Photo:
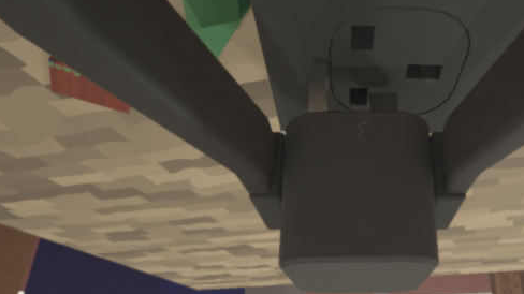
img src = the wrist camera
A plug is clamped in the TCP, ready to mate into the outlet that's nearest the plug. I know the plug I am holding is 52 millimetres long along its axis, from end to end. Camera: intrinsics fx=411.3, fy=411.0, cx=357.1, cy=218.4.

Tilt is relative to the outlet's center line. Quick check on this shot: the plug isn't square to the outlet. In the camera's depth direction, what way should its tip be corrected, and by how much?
Away from the camera, 3°
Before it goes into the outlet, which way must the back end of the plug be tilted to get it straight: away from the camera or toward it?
The back end must be tilted 3° toward the camera.
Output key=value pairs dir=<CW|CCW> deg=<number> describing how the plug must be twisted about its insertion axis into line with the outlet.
dir=CW deg=2
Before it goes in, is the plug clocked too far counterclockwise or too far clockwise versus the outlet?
counterclockwise
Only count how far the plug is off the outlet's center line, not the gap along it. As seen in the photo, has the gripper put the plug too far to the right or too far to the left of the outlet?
It has put it too far to the left.
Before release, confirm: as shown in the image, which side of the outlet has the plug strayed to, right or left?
Left
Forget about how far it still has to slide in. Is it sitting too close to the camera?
No
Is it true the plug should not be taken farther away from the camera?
Yes
